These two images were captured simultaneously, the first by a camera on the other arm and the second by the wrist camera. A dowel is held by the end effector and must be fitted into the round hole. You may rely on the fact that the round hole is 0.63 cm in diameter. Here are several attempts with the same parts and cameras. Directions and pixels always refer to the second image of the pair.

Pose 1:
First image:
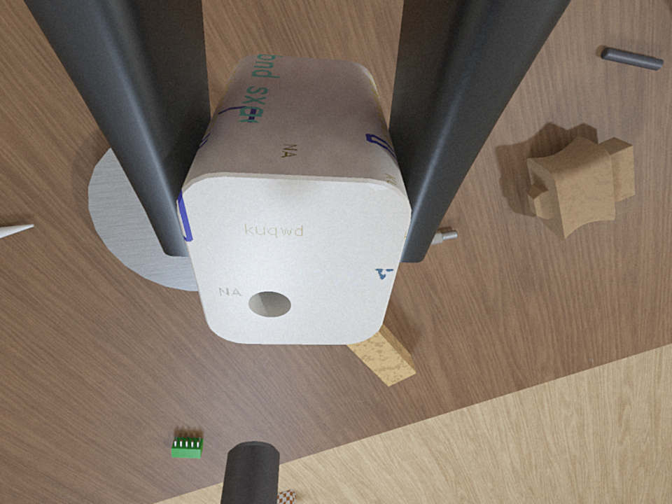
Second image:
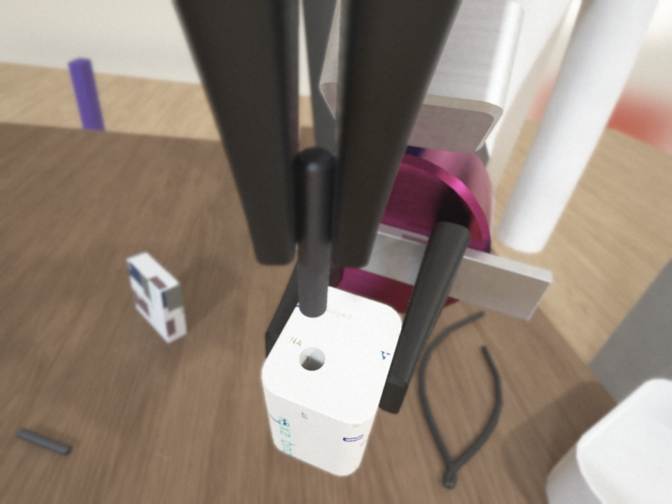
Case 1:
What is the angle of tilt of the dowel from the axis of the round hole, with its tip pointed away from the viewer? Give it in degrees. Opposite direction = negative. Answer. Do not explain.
0

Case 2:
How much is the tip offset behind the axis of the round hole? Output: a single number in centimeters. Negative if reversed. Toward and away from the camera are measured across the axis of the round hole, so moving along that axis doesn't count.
0.00

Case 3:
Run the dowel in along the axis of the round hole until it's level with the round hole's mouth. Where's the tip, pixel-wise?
(312, 358)

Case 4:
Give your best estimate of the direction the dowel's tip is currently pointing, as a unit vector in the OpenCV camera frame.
[-0.05, 0.70, 0.71]

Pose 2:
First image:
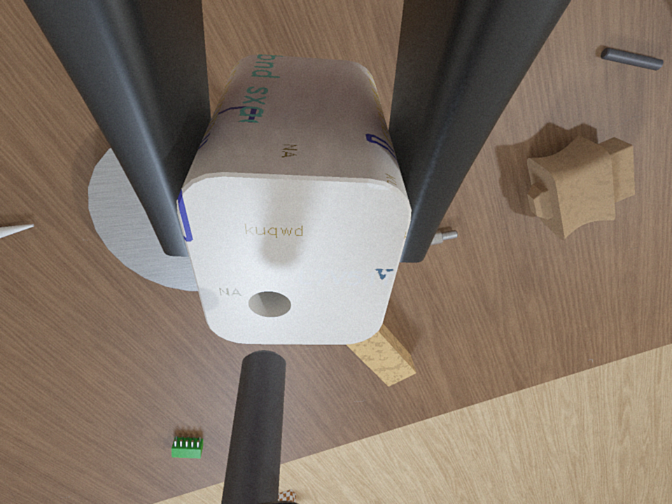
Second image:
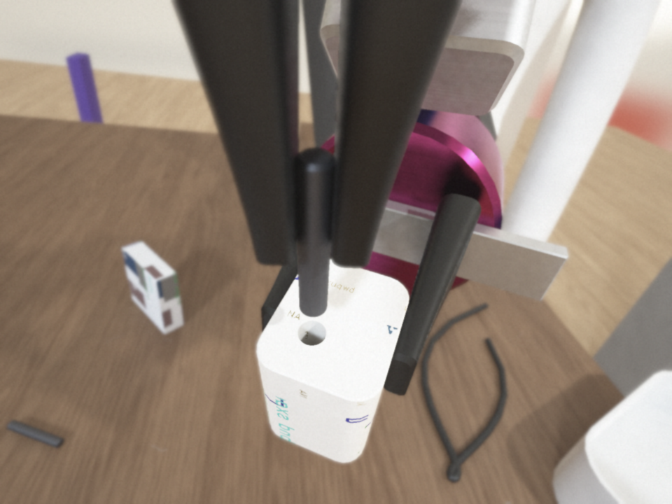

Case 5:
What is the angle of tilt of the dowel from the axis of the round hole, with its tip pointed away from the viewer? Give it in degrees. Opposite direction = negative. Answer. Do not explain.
0

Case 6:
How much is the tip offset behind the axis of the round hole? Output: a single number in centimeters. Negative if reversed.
0.01

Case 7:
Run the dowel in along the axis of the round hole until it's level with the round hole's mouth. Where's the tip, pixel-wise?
(312, 332)

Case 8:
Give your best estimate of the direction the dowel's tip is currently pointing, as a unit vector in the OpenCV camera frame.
[-0.05, 0.70, 0.72]

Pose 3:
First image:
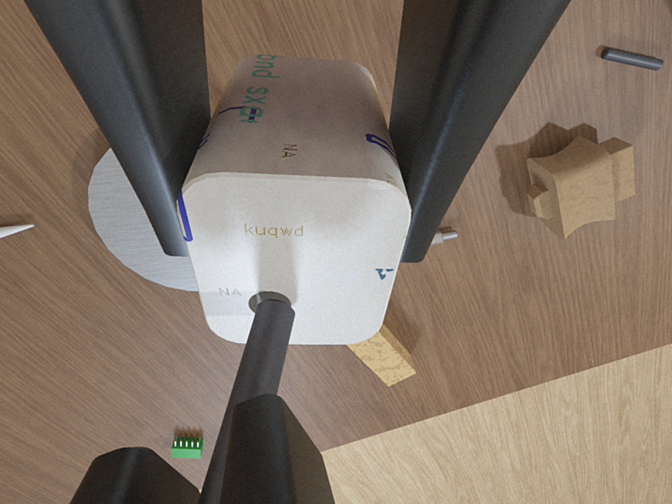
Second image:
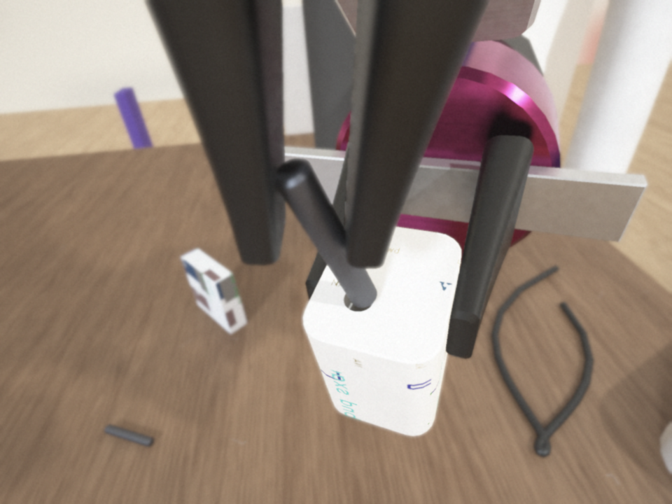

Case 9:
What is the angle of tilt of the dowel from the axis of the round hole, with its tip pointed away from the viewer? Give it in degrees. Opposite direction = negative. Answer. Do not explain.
4

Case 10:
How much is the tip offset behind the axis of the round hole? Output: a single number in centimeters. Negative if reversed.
-0.02

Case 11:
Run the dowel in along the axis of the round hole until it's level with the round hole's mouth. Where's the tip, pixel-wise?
(364, 298)

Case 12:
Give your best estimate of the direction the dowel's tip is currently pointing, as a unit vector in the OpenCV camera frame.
[0.35, 0.58, 0.74]

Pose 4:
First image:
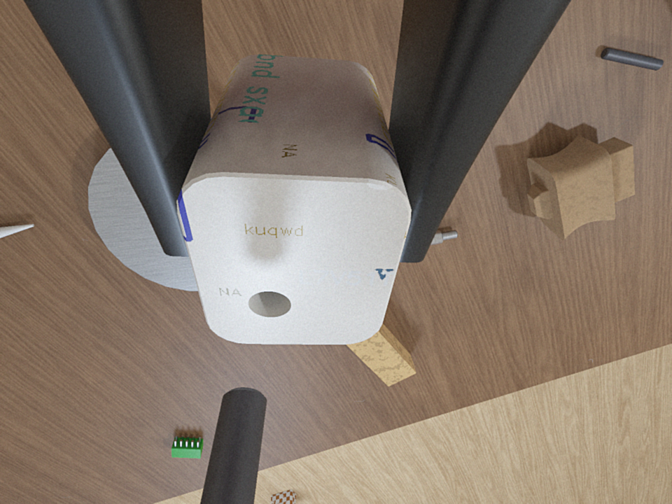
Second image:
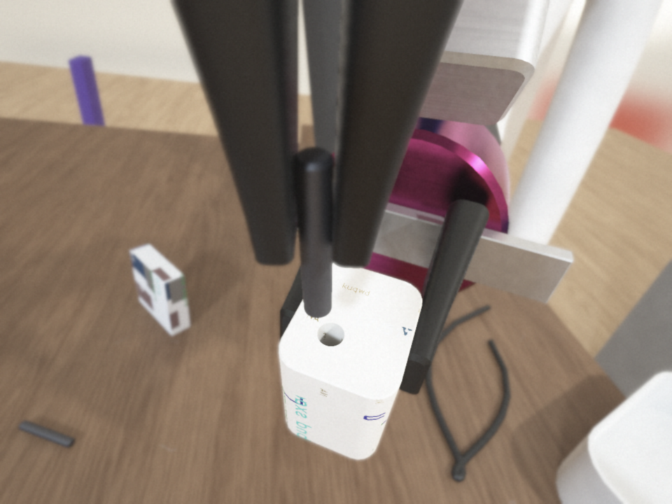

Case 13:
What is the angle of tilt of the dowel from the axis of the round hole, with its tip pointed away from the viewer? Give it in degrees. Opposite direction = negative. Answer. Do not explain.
0

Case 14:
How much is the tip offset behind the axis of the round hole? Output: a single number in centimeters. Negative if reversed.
-0.21

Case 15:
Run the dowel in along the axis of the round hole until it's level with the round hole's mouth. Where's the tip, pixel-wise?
(316, 341)

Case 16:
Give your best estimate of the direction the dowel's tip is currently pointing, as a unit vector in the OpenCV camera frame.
[-0.01, 0.70, 0.71]

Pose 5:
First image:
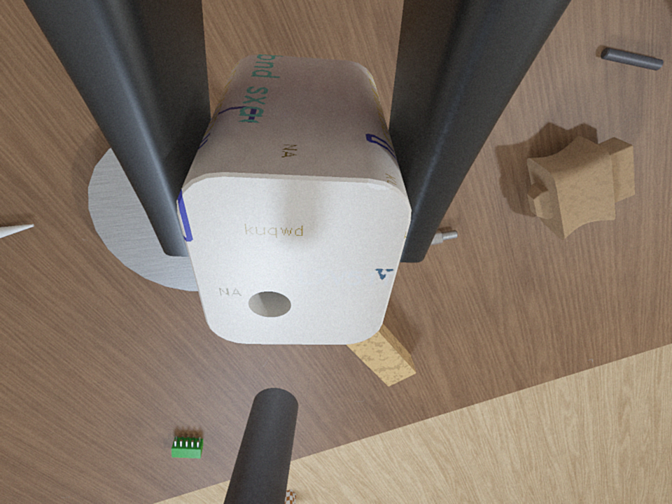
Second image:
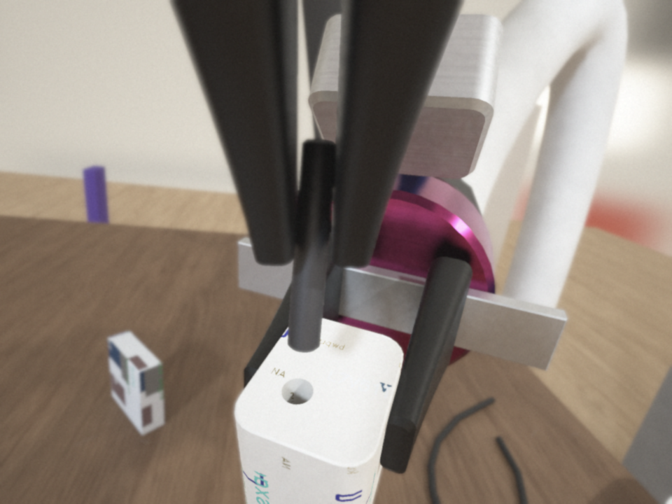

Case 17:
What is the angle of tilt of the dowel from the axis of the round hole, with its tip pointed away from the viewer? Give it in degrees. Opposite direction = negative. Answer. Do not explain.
-21

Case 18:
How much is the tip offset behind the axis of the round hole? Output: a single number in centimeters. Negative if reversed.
-0.23

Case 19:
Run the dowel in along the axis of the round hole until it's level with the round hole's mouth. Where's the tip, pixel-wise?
(302, 400)

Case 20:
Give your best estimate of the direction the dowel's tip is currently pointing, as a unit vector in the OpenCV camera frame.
[-0.09, 0.98, 0.15]

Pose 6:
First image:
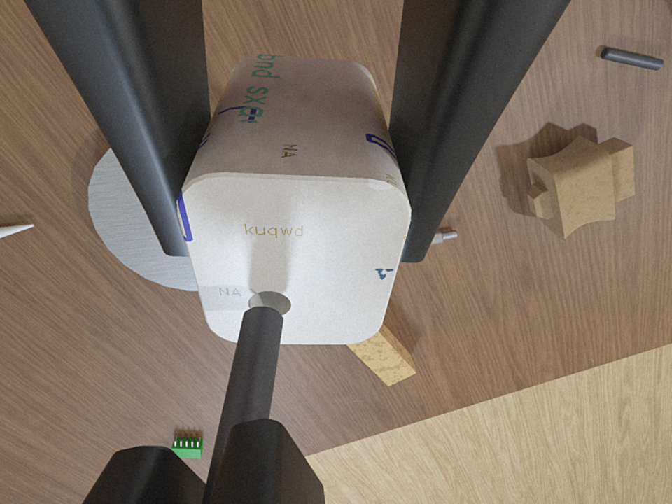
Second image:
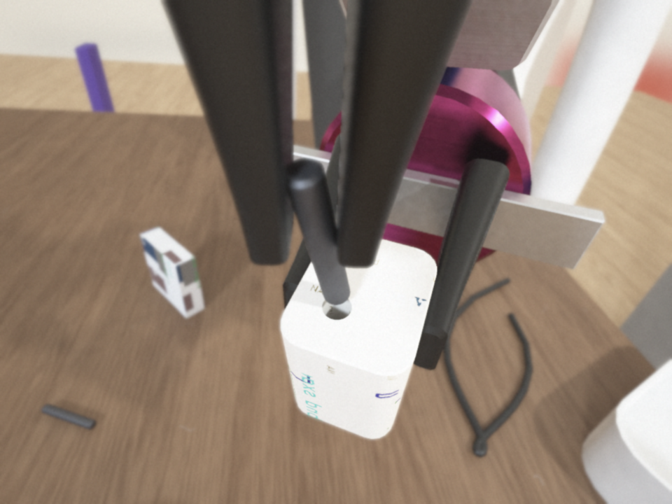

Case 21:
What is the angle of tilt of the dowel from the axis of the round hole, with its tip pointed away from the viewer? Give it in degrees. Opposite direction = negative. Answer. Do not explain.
7

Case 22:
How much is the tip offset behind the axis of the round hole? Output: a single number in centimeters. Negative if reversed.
0.14

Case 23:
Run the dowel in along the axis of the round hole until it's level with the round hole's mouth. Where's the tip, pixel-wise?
(337, 301)

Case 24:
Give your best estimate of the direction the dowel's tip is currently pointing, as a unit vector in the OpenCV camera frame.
[0.14, 0.56, 0.82]
